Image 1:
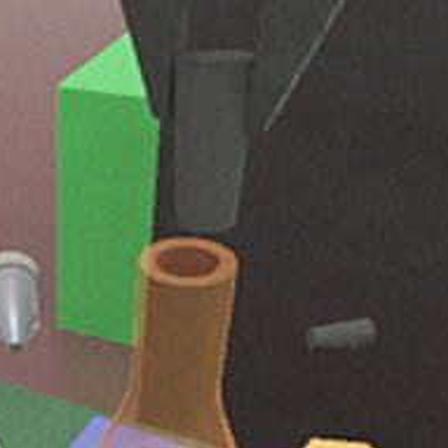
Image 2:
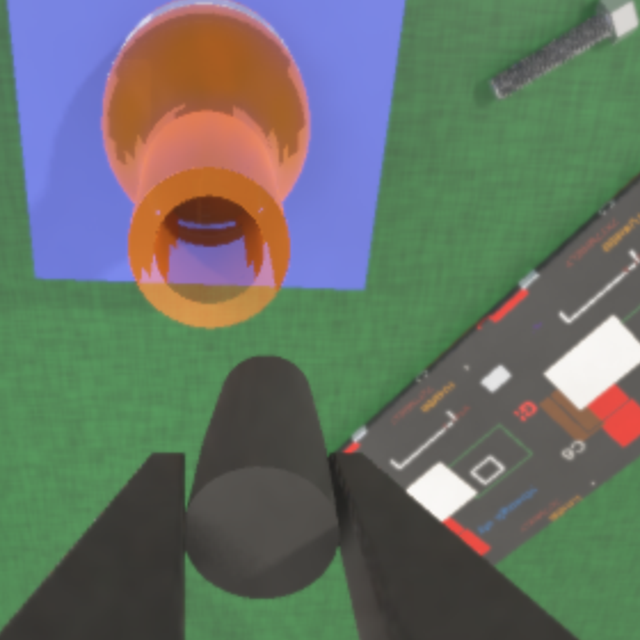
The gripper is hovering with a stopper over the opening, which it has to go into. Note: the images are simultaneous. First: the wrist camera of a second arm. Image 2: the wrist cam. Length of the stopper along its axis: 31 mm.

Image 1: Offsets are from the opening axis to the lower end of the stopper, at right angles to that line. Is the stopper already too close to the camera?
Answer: Yes

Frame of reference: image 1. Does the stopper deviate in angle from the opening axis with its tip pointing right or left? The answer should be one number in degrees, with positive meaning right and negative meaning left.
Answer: 3

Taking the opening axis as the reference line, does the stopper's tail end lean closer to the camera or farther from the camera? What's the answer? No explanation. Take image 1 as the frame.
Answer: Farther

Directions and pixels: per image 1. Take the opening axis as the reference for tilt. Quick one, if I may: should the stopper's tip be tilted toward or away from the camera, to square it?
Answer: Away
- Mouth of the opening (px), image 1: (187, 261)
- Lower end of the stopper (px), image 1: (205, 222)
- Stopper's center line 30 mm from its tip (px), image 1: (215, 64)
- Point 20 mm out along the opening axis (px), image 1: (196, 177)
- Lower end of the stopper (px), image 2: (266, 398)
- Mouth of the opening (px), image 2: (209, 252)
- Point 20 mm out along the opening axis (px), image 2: (211, 315)
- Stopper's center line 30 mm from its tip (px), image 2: (260, 529)
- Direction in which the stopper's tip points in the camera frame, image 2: [0.03, -0.51, 0.86]
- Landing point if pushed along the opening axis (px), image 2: (258, 338)
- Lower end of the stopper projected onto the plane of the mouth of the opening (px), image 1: (197, 294)
